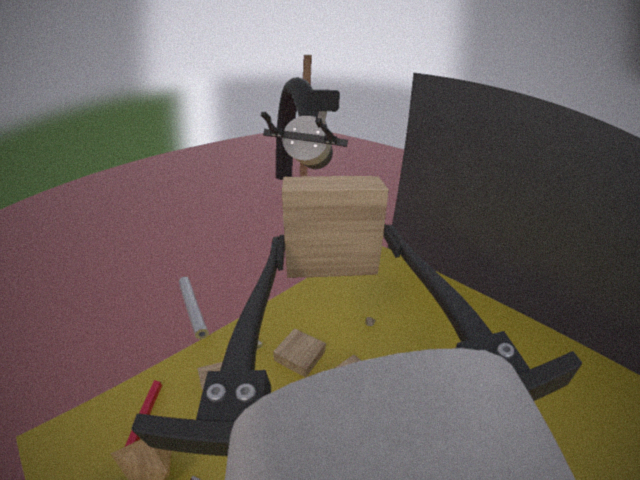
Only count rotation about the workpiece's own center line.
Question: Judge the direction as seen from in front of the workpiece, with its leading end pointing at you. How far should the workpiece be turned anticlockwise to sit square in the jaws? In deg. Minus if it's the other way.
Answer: -5

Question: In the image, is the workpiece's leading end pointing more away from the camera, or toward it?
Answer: away
